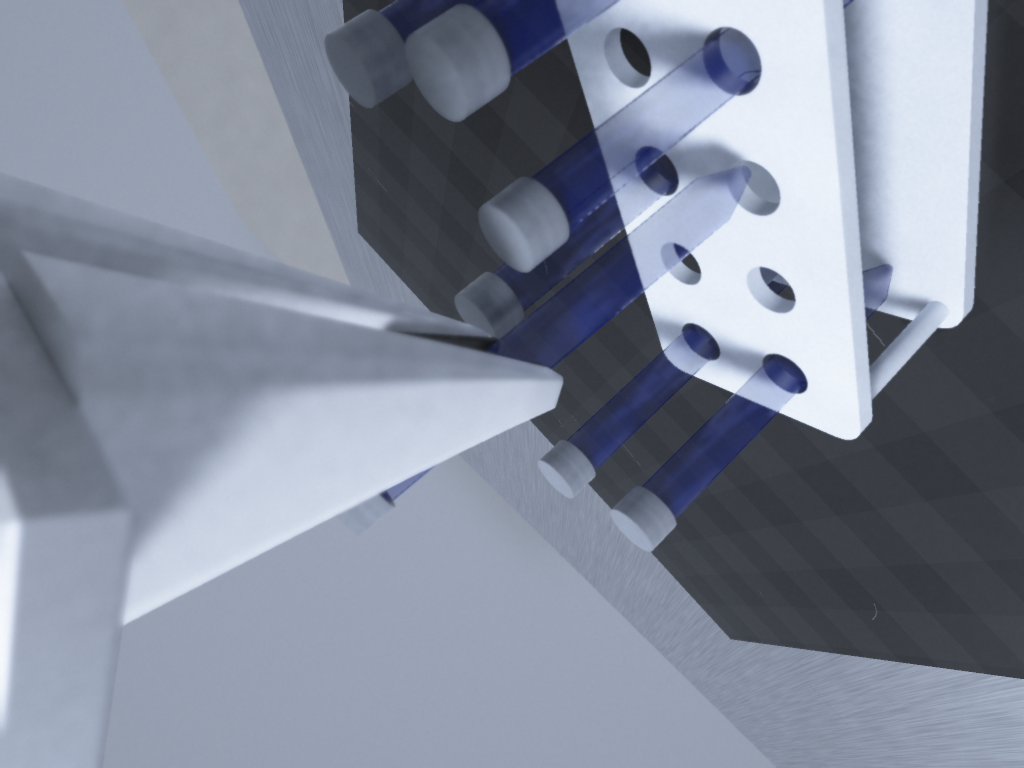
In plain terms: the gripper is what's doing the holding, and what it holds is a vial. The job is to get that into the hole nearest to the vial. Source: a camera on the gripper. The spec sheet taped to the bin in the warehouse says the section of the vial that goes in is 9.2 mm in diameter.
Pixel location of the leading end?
(746, 171)

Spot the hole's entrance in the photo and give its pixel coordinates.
(753, 188)

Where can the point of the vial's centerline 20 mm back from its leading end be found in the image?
(660, 242)

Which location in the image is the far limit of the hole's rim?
(736, 202)

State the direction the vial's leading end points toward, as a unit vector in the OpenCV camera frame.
[0.76, -0.64, 0.10]

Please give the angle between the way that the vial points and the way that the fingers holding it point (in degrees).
51

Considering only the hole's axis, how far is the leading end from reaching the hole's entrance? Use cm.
0.16 cm

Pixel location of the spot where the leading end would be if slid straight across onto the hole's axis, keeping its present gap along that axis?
(747, 193)

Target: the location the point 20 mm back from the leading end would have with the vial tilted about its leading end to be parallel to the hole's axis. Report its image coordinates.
(671, 236)

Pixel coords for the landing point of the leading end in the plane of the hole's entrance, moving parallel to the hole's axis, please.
(752, 166)

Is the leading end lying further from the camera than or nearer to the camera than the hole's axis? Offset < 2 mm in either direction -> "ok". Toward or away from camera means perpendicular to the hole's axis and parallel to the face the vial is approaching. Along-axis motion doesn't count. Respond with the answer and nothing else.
Nearer

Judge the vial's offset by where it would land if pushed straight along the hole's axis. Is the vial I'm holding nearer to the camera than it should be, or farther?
It's nearer than it should be.

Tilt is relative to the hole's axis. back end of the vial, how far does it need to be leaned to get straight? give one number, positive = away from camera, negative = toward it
-12°

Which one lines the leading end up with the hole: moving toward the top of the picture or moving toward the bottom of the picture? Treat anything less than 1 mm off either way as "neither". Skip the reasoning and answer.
Down

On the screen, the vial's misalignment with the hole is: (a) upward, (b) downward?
(a) upward
